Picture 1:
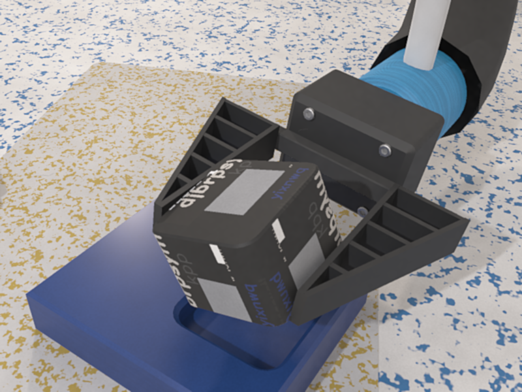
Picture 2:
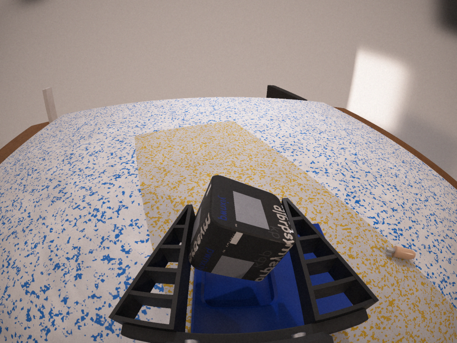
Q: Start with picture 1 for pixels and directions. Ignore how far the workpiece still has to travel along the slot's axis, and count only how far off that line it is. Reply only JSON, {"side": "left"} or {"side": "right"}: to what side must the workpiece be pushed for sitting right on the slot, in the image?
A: {"side": "left"}
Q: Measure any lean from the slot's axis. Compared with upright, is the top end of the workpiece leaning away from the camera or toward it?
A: away
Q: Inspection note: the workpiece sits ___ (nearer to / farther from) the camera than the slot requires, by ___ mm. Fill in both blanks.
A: Nearer to, 9.0 mm
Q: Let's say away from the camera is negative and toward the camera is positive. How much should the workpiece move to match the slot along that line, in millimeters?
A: -9.0 mm
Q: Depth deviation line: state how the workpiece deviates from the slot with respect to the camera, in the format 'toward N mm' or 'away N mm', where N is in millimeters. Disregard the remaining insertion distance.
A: toward 9.0 mm
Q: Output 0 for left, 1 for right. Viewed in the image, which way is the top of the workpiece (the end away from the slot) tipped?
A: 0
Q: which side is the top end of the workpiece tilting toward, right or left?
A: left
